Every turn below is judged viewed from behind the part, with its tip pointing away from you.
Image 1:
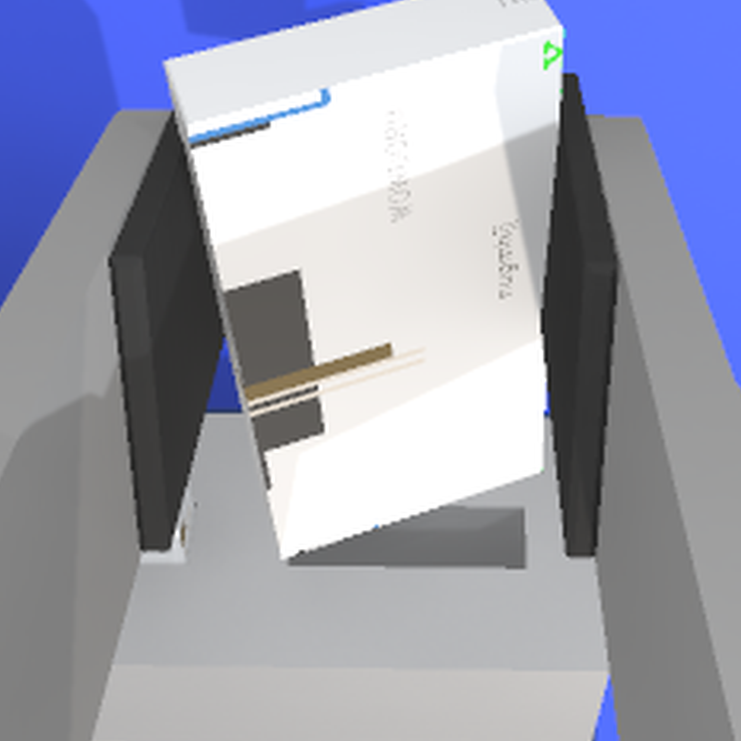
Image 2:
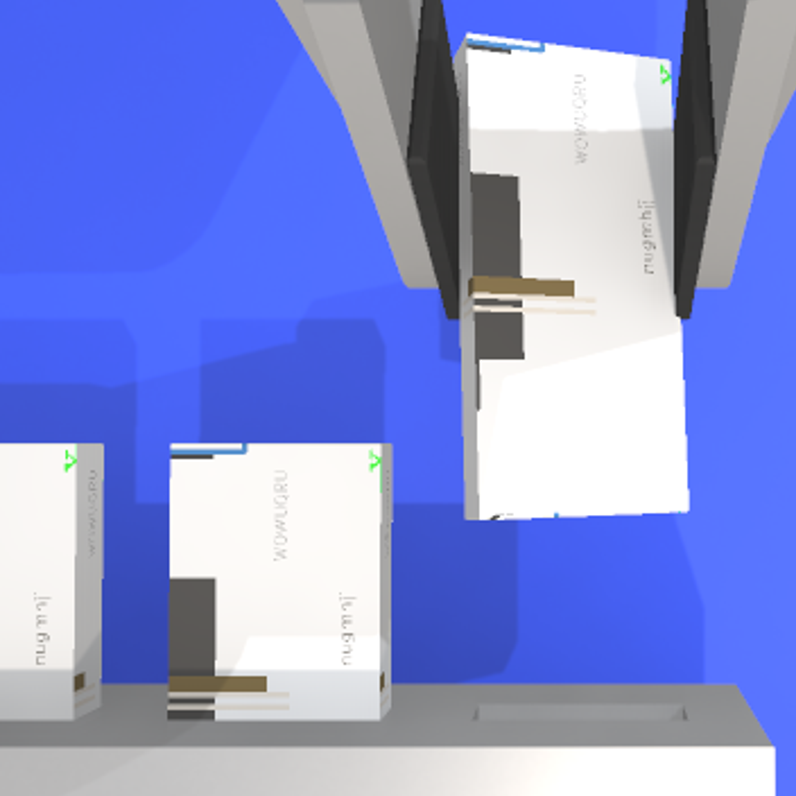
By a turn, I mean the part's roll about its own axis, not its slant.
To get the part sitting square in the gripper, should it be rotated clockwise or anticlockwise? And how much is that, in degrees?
clockwise, 21°
